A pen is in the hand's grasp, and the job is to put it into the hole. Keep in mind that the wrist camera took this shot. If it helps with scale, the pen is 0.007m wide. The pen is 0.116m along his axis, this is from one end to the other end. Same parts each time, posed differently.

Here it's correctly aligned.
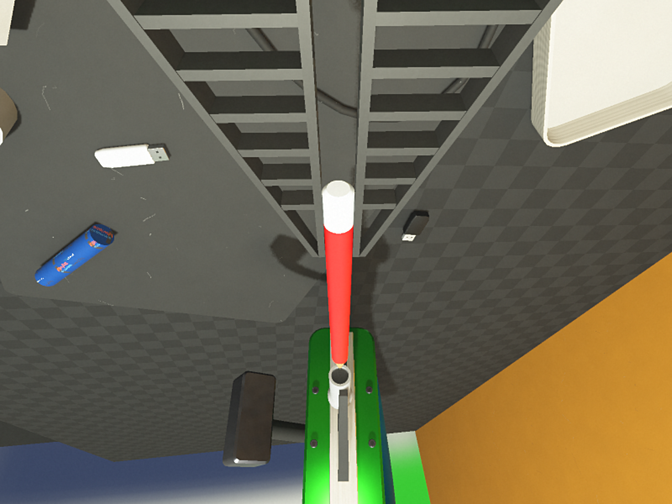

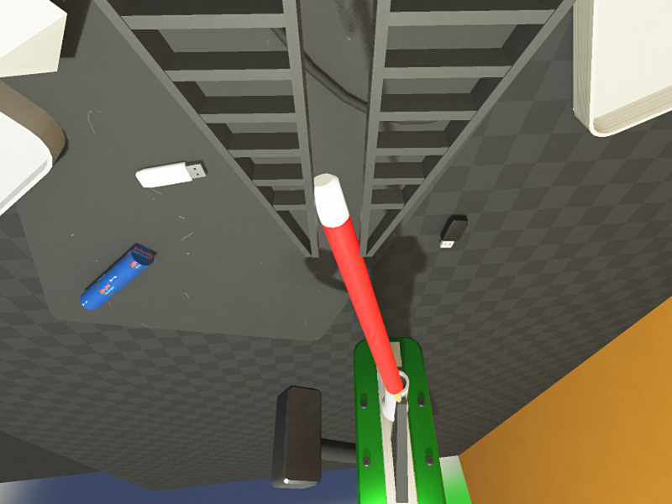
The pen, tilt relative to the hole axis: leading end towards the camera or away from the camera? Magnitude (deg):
Towards, 4.8°
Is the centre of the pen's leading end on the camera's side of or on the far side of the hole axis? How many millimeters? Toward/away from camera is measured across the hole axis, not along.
Camera's side, 10 mm
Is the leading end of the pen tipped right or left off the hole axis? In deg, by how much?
Right, 11.1°
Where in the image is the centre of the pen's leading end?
x=400, y=403
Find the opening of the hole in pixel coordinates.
x=396, y=381
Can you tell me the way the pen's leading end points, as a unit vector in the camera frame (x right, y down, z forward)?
[0.26, 0.70, 0.67]

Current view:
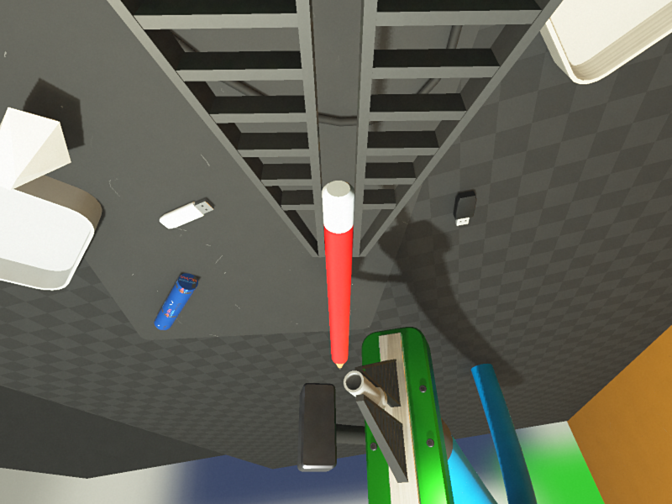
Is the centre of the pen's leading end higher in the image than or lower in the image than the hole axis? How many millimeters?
0 mm
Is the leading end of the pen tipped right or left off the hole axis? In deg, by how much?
Left, 21.2°
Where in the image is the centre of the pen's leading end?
x=339, y=368
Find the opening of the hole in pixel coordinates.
x=353, y=381
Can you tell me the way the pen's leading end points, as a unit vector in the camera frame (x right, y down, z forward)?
[0.01, 0.59, 0.81]

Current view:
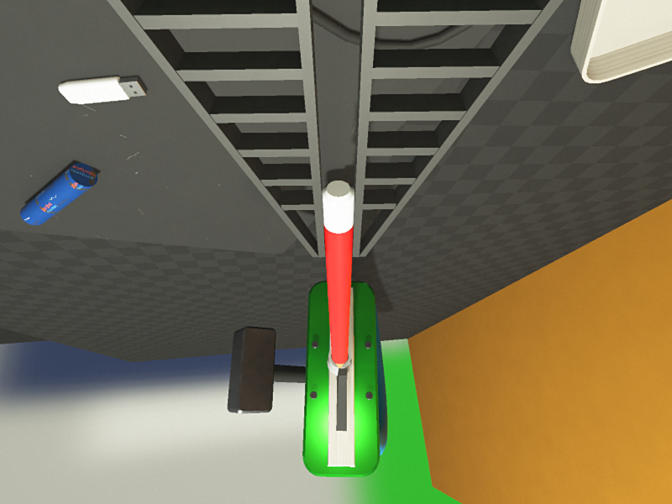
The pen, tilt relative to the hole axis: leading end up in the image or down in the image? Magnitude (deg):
Down, 14.1°
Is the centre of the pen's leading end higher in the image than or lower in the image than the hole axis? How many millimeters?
Lower, 6 mm
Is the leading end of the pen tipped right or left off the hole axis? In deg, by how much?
Right, 0.4°
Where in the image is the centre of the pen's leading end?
x=339, y=368
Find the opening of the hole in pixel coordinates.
x=339, y=355
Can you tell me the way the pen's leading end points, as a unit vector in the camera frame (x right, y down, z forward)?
[0.01, 0.59, 0.81]

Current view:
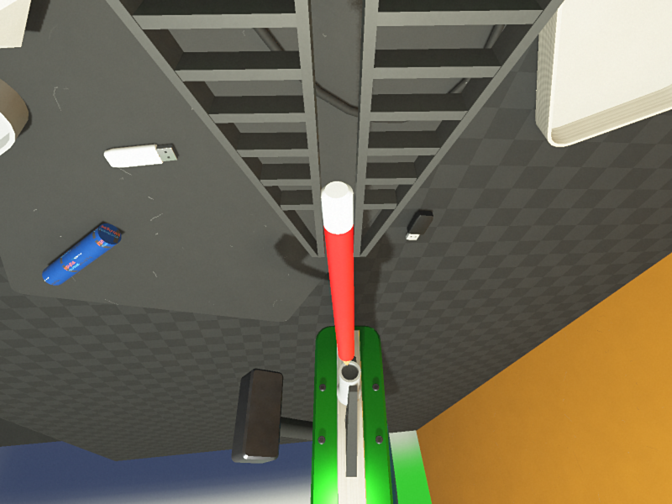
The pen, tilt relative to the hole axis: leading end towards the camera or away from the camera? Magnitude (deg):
Away, 1.0°
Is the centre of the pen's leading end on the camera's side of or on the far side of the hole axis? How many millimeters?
Camera's side, 1 mm
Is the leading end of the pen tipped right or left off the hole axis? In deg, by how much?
Right, 1.8°
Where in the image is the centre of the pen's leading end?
x=347, y=365
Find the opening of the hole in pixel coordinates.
x=350, y=371
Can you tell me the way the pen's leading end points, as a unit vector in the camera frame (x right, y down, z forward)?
[0.04, 0.57, 0.82]

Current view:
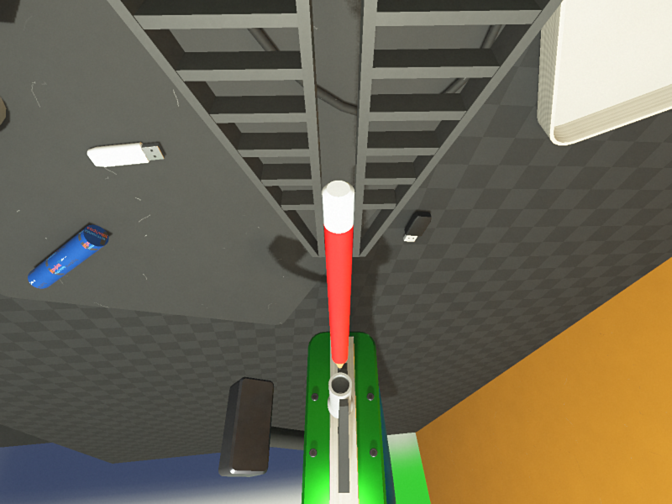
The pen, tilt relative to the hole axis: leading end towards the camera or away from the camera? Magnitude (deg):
0.0°
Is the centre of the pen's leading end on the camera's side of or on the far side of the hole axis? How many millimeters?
Far side, 6 mm
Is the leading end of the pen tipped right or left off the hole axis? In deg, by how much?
0.0°
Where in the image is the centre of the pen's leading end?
x=339, y=368
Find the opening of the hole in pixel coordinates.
x=340, y=384
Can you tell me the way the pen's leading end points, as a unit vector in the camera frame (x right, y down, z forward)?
[0.01, 0.59, 0.81]

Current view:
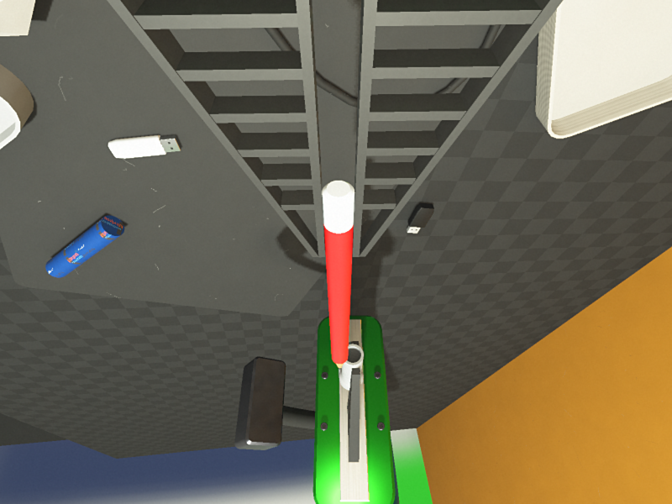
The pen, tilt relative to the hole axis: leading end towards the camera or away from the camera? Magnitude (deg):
0.0°
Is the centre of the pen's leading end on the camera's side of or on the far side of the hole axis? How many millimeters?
Camera's side, 11 mm
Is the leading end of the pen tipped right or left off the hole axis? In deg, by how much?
0.0°
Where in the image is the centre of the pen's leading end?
x=339, y=368
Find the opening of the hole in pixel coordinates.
x=352, y=354
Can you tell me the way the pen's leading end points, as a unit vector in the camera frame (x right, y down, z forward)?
[0.01, 0.59, 0.81]

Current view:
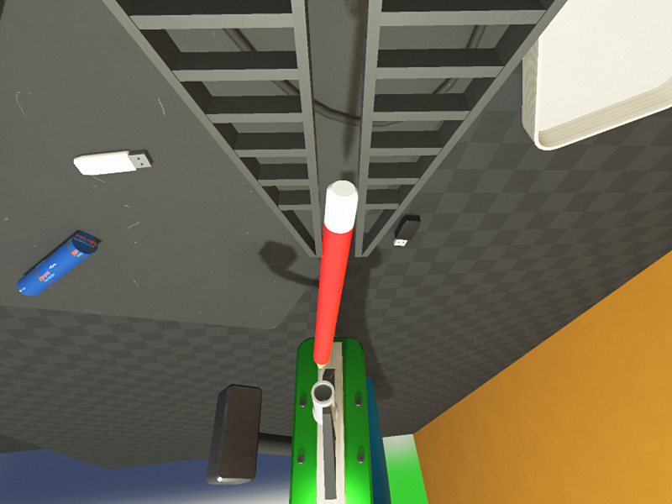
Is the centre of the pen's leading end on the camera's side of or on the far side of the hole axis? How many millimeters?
Far side, 8 mm
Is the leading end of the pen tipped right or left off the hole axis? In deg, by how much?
Left, 5.0°
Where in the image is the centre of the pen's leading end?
x=320, y=369
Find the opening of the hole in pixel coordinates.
x=322, y=392
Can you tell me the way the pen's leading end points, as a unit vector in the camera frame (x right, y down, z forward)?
[-0.08, 0.59, 0.81]
